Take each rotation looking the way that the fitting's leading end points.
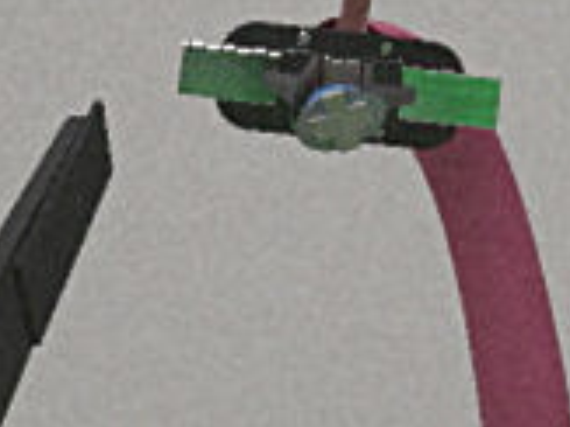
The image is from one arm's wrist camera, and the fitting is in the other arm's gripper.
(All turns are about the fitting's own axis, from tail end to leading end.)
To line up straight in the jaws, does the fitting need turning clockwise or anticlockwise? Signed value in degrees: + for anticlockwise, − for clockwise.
25
